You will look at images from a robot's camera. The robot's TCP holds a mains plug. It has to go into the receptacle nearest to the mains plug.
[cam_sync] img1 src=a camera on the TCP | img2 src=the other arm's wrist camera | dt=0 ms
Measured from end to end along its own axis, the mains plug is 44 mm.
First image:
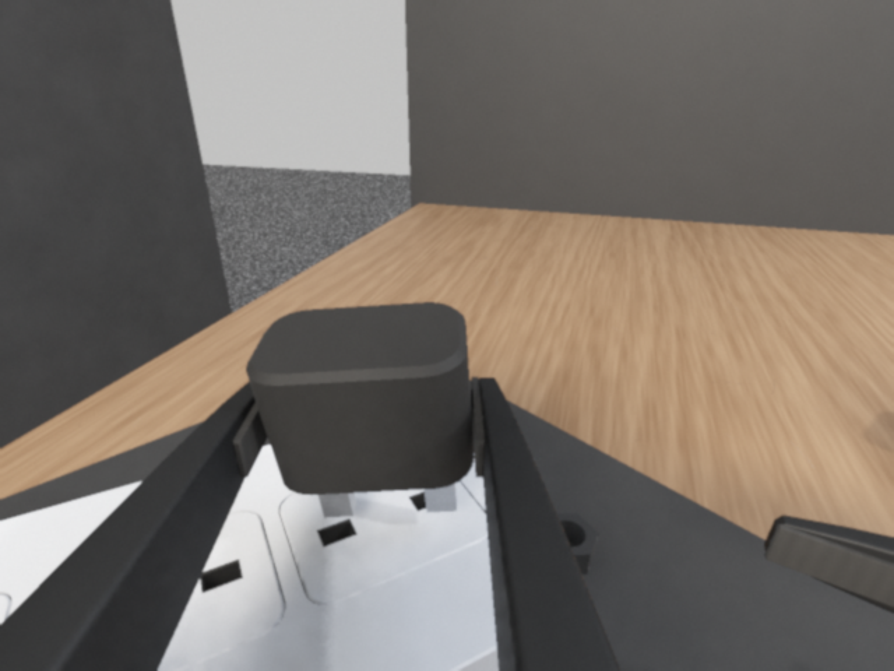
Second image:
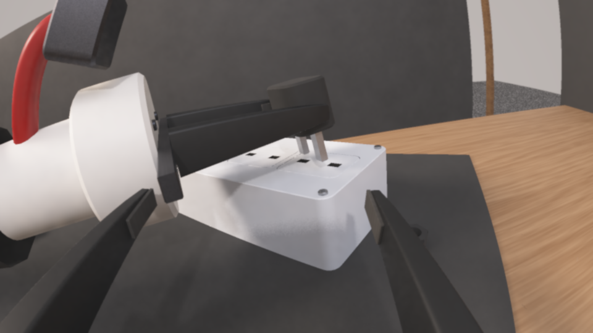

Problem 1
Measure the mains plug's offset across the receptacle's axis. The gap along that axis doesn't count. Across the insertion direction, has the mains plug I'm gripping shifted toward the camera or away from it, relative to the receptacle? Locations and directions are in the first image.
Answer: It has shifted toward the camera.

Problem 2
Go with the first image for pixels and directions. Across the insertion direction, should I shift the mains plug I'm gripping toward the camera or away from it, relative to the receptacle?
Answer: I should shift it away from the camera.

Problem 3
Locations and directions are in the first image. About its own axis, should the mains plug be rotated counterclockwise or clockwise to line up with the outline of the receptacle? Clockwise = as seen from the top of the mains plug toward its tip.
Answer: Counterclockwise

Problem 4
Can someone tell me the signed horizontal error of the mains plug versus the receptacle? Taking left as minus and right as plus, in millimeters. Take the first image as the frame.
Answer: +1.7 mm

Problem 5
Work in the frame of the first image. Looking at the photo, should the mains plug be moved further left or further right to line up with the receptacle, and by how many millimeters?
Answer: Further left, 1.7 mm

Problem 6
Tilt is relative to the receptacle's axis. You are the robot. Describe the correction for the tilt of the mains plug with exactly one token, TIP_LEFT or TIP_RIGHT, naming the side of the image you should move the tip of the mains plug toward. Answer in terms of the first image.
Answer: TIP_LEFT

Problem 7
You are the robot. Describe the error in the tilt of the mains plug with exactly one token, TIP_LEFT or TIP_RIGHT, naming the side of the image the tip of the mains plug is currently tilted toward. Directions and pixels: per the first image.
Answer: TIP_RIGHT

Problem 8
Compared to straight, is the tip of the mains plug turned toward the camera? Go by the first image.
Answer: No

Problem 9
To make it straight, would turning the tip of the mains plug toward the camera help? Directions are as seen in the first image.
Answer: Yes
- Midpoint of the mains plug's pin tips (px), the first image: (391,508)
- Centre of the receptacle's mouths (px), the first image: (383,514)
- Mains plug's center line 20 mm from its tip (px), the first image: (378,439)
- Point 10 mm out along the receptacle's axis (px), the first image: (381,480)
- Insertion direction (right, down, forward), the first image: [0.00, 0.90, 0.44]
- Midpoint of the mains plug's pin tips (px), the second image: (313,156)
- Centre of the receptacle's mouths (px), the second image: (318,162)
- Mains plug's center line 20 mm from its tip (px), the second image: (304,123)
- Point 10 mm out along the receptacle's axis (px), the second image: (316,146)
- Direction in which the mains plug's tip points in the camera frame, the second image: [0.26, 0.91, 0.33]
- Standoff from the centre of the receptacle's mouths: 5.8 mm
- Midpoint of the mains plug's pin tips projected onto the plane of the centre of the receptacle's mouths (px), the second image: (314,165)
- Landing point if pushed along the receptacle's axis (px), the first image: (392,528)
